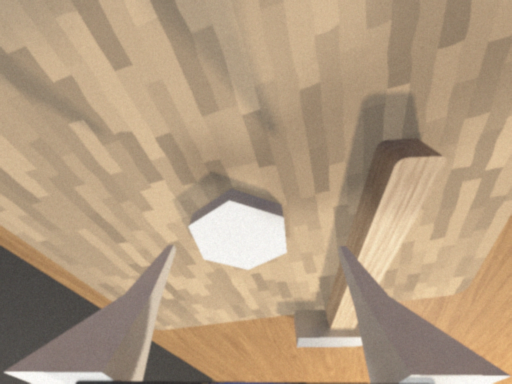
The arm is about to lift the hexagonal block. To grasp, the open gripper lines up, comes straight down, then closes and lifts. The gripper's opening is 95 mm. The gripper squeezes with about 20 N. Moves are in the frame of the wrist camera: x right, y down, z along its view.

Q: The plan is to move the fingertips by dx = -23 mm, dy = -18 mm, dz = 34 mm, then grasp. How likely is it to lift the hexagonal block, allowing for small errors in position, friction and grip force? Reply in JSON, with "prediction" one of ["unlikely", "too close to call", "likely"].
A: {"prediction": "too close to call"}

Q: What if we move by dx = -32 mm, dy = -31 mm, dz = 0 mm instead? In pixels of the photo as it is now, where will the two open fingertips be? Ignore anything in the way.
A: [119, 193] and [283, 193]
